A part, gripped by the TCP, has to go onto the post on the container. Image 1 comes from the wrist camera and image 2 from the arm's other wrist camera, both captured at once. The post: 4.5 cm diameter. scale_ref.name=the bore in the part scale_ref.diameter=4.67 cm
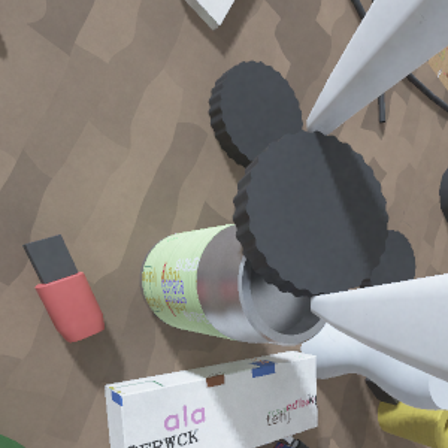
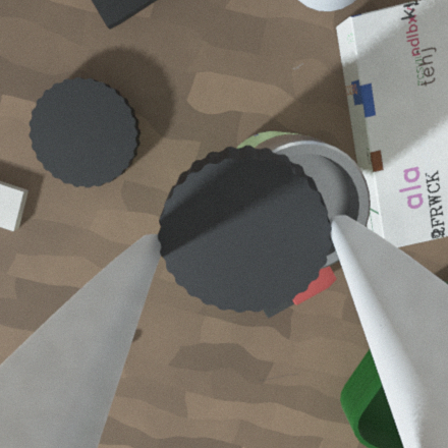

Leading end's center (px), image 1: (306, 222)
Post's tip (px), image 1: (294, 283)
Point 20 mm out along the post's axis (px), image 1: (332, 284)
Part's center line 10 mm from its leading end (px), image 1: (320, 215)
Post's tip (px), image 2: (304, 209)
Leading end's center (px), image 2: (243, 224)
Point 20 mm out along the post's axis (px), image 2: (318, 221)
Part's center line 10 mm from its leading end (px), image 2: (243, 238)
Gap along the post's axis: 6 mm
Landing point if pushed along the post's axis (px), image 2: (242, 220)
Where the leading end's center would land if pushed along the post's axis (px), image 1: (294, 223)

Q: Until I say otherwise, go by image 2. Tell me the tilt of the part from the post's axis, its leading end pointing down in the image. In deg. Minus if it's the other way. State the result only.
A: -12.6

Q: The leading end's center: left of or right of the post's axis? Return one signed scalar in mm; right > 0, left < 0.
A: -21

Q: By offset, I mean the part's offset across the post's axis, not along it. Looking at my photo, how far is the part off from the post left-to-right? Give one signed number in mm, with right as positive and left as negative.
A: -21 mm

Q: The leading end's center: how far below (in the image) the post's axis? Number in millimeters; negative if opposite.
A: +4

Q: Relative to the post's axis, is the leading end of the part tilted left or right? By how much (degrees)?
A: Right, 4.5°

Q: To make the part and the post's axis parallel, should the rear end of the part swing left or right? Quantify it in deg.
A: Right, 4.5°
